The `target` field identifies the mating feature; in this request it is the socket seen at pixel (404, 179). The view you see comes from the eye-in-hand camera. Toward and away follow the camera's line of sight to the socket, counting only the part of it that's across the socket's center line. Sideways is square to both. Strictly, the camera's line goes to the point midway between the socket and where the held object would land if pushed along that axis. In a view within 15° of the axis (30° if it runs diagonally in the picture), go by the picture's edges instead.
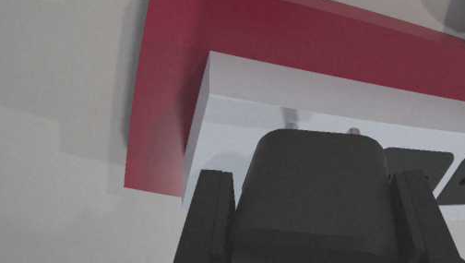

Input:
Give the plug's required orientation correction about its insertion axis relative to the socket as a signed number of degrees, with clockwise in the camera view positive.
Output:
16°

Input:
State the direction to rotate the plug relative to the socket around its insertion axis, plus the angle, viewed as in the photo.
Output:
clockwise, 16°

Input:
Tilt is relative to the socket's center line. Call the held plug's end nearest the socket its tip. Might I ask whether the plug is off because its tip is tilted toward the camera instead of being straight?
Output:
No

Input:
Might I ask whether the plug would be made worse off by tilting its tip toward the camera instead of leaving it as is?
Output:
No

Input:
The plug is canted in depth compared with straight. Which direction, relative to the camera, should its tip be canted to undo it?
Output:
Toward the camera

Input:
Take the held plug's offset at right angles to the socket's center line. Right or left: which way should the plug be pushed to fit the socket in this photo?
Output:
It should be pushed to the right.

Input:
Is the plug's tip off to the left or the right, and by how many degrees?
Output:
The right, 13°

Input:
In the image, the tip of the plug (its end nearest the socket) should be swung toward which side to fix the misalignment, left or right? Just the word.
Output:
left

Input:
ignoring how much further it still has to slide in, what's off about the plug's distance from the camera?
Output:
it's too close

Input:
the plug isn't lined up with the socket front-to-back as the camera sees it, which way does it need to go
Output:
back, away from the camera

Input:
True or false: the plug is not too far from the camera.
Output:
True
